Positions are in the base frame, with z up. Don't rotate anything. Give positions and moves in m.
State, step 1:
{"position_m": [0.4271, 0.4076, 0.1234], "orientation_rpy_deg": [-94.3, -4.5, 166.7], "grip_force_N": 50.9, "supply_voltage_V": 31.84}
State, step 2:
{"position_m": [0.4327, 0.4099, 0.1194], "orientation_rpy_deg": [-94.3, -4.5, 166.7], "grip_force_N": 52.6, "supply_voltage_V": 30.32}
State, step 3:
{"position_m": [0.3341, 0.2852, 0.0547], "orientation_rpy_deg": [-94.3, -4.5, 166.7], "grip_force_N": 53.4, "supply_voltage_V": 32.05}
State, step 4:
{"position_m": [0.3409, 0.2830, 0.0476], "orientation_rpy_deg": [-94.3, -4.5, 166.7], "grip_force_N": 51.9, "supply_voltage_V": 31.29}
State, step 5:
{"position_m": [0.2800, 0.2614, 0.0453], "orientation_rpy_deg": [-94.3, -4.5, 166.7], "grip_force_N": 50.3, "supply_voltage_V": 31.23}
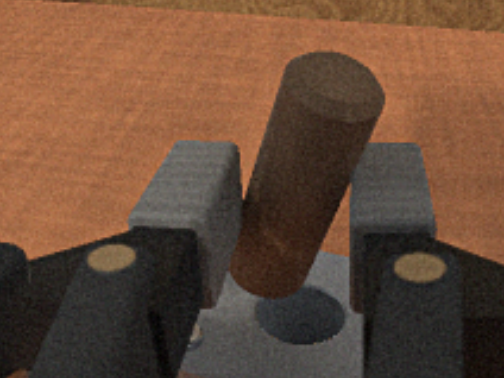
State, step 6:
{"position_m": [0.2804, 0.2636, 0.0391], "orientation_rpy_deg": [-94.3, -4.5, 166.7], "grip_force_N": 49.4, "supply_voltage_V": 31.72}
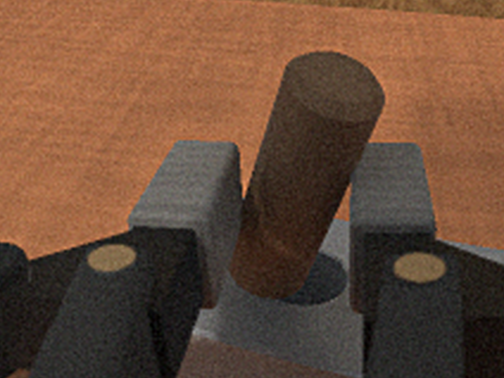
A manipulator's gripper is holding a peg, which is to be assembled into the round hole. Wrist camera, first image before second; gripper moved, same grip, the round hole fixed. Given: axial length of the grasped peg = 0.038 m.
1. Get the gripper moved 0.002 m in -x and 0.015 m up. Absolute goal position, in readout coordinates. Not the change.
[0.2784, 0.2636, 0.0541]
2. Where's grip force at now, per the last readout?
49.4 N
